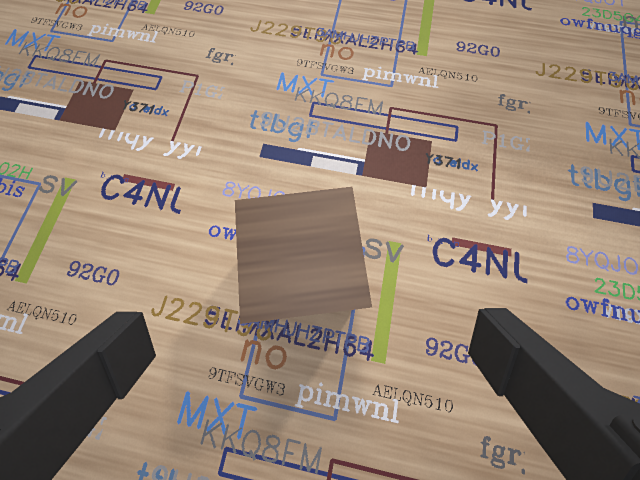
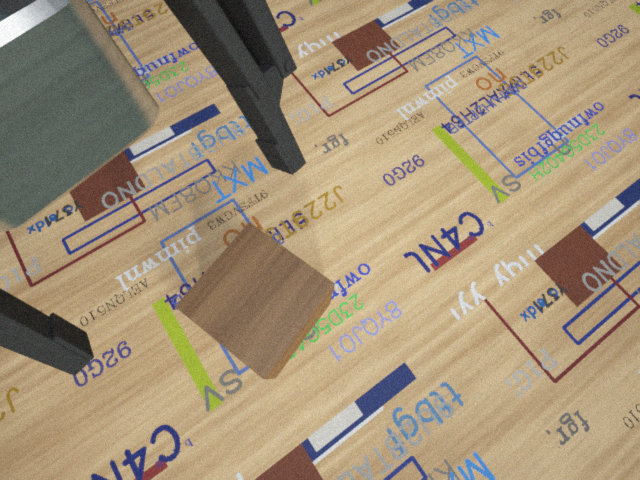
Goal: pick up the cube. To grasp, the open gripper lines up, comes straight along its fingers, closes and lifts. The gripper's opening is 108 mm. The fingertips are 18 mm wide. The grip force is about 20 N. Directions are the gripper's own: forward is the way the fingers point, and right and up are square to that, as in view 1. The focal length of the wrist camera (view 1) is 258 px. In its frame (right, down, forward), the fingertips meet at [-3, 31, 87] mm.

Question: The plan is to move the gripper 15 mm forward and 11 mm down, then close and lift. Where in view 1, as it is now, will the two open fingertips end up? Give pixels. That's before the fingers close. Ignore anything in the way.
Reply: [181, 330] and [447, 328]

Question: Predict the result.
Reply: It slips out as the fingers close.

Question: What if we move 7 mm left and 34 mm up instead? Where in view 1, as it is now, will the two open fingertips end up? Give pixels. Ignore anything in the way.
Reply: [96, 240] and [470, 236]

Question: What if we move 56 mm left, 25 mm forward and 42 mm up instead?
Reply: [13, 198] and [305, 194]

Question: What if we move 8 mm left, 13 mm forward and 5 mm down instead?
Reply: [154, 320] and [430, 317]

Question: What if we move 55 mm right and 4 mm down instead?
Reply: [314, 342] and [633, 339]

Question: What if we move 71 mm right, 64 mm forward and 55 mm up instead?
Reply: [348, 151] and [569, 148]

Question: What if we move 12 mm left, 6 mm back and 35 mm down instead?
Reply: [130, 424] and [428, 421]

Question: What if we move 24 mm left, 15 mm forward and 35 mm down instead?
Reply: [137, 374] and [383, 372]

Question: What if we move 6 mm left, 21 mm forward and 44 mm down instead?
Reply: [189, 378] and [417, 376]
